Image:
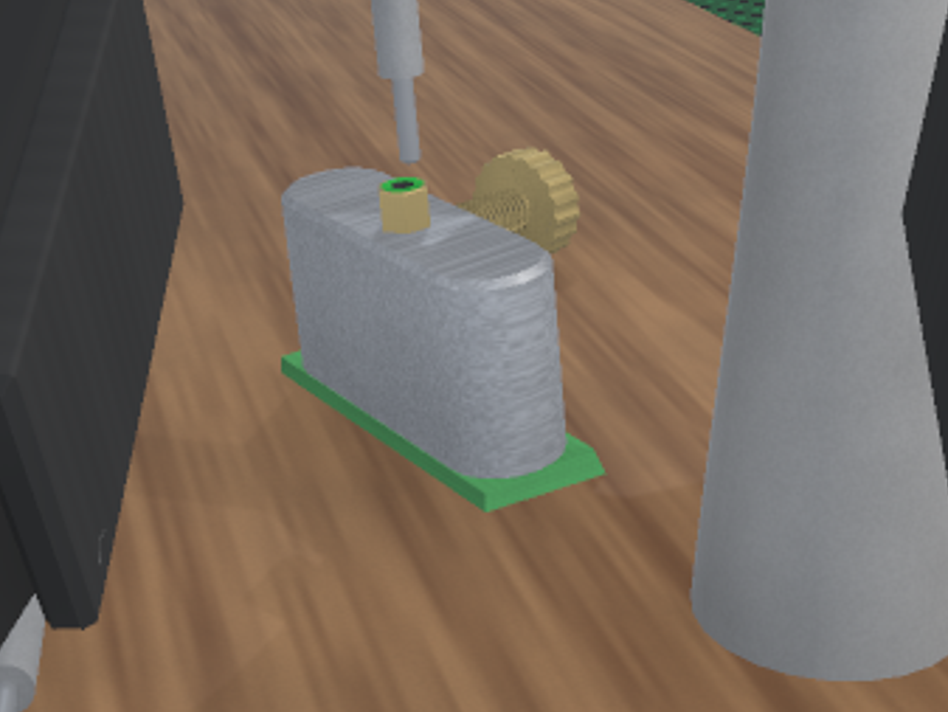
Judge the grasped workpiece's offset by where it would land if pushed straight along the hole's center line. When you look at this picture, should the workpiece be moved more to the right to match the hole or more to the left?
left

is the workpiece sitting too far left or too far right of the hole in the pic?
too far right
